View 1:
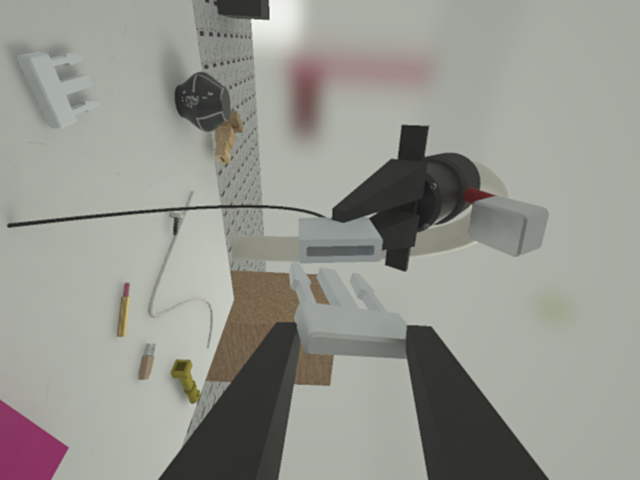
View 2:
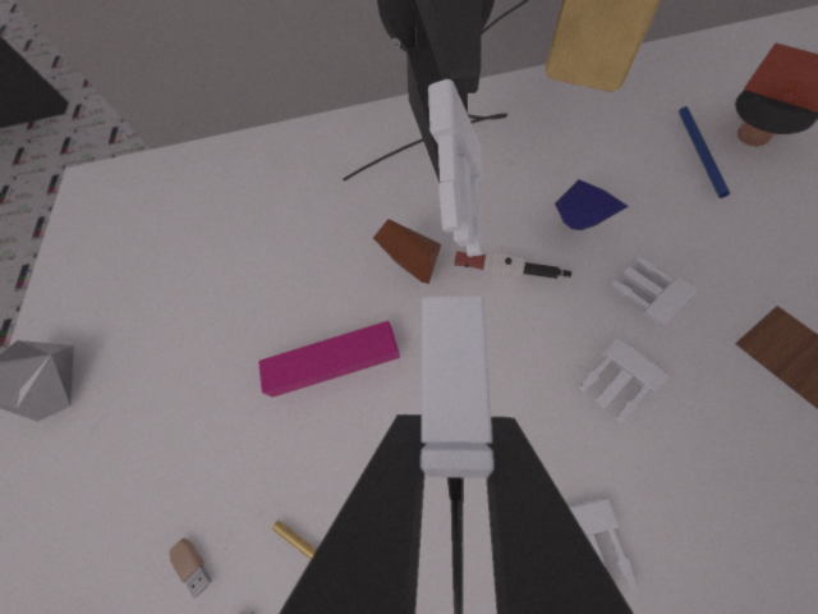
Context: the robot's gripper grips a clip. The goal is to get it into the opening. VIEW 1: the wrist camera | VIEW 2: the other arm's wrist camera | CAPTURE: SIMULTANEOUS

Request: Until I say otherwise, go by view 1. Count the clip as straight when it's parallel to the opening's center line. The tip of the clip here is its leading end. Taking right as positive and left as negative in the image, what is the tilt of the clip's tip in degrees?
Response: -10.5°
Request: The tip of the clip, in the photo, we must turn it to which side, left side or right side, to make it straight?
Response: right
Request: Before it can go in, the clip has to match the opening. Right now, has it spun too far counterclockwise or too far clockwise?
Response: clockwise
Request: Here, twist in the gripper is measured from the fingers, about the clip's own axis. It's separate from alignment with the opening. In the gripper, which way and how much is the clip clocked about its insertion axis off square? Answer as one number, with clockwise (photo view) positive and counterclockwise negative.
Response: 21.7°
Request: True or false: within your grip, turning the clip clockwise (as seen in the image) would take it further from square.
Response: True
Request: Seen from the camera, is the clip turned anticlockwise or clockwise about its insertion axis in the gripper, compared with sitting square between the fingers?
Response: Clockwise
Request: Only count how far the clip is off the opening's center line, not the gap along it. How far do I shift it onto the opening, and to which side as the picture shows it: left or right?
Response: 9.7 mm to the right
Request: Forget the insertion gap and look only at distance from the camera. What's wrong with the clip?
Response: Too close to the camera.
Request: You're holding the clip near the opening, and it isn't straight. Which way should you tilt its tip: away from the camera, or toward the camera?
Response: away
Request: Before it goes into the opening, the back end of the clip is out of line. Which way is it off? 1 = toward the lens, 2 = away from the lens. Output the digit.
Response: 2
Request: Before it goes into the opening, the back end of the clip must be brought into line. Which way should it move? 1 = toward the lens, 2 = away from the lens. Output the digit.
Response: 1
